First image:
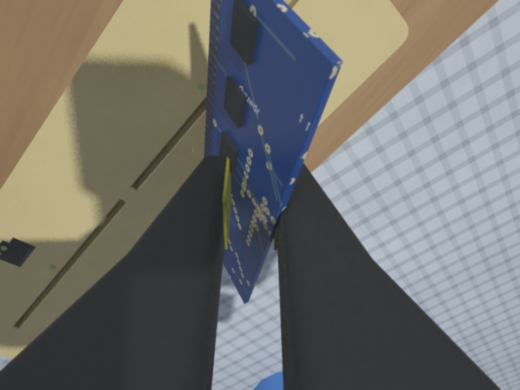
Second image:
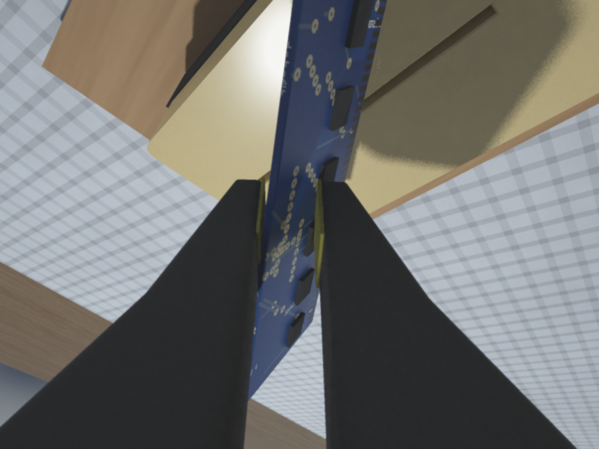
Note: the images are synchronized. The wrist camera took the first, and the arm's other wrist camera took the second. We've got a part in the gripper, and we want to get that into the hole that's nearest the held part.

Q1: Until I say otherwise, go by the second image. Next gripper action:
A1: Swing the part's rear end 22.0° to the right and 22.4° further from the camera, pivoting on its leading end. Roll it 40.8° clockwise, as seen from its rear end. Shift the part 2.1 mm to the left and 0.6 mm further from the camera. Then guide it straight in.
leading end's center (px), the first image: (207, 133)
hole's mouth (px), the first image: (212, 95)
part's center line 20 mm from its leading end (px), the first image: (244, 193)
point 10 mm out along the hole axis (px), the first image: (213, 108)
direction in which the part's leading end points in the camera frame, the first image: [-0.48, -0.76, 0.44]
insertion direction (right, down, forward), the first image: [-0.14, -0.58, 0.80]
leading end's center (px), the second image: (340, 185)
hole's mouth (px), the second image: (339, 123)
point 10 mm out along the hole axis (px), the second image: (336, 147)
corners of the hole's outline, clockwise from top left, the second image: (244, 190), (484, 10), (490, 18), (249, 194)
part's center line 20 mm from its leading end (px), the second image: (299, 218)
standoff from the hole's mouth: 24.1 mm
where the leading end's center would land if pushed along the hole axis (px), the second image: (347, 122)
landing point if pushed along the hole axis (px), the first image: (205, 97)
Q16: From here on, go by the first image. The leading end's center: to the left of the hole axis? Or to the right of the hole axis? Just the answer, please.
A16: left
